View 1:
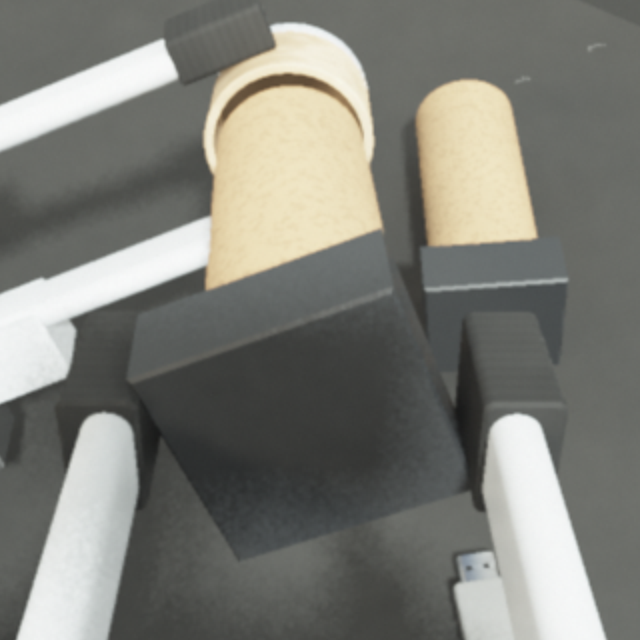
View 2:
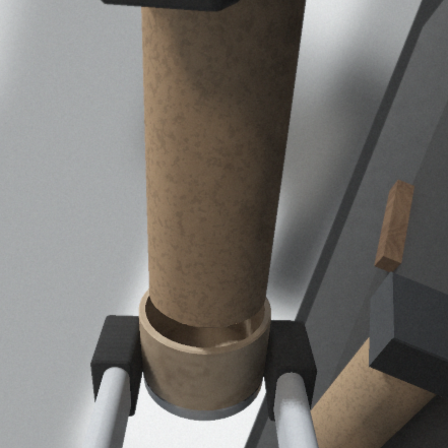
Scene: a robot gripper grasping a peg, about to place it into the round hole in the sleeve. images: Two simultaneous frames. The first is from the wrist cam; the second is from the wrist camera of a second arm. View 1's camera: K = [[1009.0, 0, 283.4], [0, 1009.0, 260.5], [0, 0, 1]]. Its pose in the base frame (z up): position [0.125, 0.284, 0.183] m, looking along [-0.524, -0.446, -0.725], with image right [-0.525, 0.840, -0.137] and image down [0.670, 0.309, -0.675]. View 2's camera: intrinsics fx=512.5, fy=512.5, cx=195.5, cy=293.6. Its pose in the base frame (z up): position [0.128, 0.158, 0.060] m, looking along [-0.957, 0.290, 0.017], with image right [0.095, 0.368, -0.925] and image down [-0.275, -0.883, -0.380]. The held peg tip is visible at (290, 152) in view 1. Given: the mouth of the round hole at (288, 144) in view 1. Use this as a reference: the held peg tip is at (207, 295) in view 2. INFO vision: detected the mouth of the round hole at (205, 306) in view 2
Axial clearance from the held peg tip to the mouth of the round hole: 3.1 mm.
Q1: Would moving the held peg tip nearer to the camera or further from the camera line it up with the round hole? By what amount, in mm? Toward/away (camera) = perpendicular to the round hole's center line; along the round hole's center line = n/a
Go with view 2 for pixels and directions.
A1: 0 mm

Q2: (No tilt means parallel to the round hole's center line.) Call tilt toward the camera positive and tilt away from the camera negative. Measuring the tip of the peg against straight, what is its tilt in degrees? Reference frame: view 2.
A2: +2.4°

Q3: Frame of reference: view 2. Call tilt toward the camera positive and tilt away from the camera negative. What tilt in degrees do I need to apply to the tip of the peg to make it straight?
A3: -2.4°

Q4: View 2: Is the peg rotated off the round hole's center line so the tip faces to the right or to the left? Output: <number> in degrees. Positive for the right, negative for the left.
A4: -1.1
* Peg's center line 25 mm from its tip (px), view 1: (294, 216)
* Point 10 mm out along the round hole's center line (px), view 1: (287, 167)
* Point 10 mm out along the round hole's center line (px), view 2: (206, 272)
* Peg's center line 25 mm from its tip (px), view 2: (212, 198)
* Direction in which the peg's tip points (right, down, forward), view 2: [-0.03, 0.81, 0.58]
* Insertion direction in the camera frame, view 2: [-0.01, 0.79, 0.61]
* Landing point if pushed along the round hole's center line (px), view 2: (206, 305)
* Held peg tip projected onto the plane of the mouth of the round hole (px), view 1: (290, 145)

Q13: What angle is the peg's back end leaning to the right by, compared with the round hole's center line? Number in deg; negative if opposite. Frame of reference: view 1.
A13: 2.6

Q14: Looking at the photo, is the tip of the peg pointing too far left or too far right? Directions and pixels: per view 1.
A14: It's pointing too far left.
